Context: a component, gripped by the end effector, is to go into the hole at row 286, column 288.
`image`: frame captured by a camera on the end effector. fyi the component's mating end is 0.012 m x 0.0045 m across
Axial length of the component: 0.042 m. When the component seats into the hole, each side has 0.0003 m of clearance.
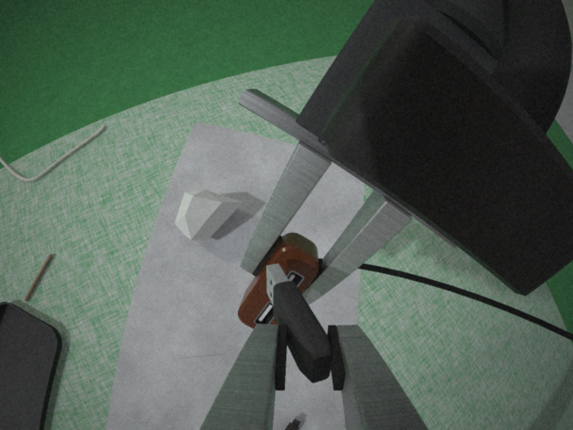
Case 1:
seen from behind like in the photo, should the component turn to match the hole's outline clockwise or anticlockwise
clockwise

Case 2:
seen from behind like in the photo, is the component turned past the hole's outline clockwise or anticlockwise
anticlockwise

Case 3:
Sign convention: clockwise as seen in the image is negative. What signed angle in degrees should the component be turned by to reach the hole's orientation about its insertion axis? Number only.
-32

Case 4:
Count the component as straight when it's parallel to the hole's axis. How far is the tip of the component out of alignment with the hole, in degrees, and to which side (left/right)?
24 degrees, left

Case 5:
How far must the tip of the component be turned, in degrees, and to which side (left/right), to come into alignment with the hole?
24 degrees, right

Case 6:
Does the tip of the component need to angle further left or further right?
Further right

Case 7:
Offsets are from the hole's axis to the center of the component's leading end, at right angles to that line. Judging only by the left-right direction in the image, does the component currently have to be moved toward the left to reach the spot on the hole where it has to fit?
No

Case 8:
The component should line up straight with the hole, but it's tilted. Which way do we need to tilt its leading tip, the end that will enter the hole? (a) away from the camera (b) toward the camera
a

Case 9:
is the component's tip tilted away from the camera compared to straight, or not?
no

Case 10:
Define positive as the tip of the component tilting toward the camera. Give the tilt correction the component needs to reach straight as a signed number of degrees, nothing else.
-4

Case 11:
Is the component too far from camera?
No
